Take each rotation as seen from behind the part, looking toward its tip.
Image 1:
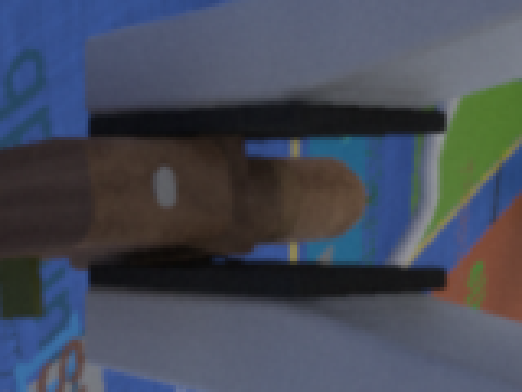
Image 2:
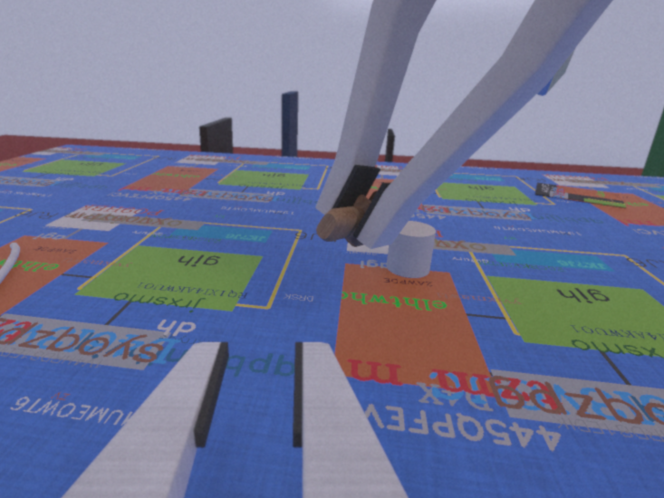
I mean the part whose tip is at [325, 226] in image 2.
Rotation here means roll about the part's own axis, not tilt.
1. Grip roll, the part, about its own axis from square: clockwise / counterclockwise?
counterclockwise
